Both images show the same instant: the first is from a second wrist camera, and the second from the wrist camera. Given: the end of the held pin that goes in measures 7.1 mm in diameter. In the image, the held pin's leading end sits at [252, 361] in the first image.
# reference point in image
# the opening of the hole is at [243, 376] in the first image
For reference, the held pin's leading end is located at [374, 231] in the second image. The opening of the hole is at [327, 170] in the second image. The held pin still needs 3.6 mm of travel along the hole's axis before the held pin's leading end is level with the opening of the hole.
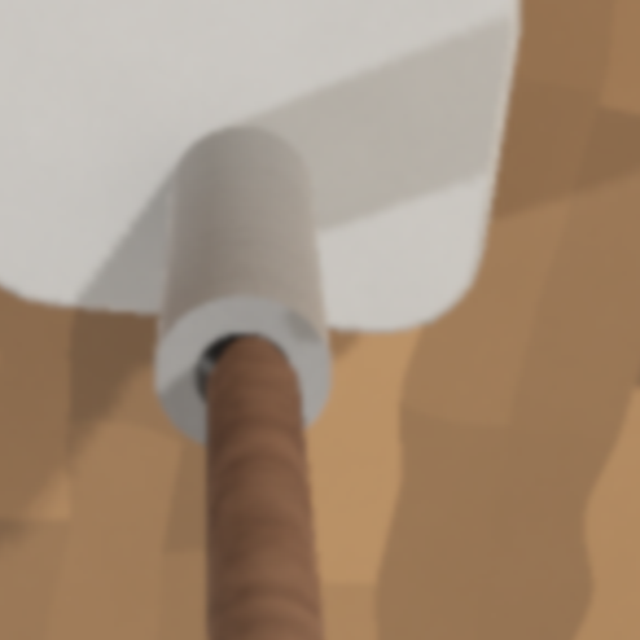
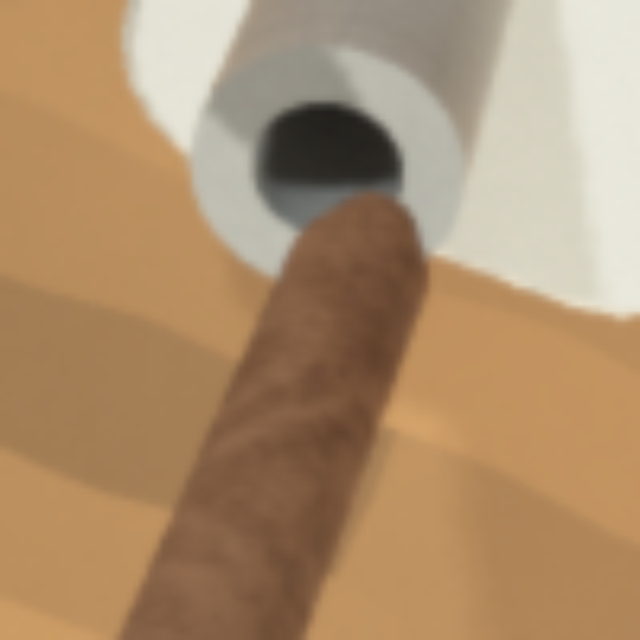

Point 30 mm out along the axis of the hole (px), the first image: [245, 595]
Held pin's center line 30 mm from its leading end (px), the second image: [239, 572]
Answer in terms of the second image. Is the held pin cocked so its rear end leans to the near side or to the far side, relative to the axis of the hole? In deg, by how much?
Far side, 1°
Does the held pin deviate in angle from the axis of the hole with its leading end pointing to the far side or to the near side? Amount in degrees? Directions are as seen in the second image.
Near side, 1°
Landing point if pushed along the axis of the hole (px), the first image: [251, 340]
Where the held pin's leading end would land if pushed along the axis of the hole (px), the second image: [385, 198]
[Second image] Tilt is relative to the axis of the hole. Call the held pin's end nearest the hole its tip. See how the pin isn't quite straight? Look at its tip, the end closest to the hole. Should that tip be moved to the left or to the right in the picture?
Left
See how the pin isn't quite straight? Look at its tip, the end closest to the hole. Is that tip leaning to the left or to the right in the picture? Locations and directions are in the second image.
Right
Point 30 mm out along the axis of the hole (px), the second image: [215, 492]
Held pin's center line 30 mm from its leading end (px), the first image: [264, 602]
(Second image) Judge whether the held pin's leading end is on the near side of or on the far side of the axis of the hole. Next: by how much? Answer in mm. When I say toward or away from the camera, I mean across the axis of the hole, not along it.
Far side, 1 mm
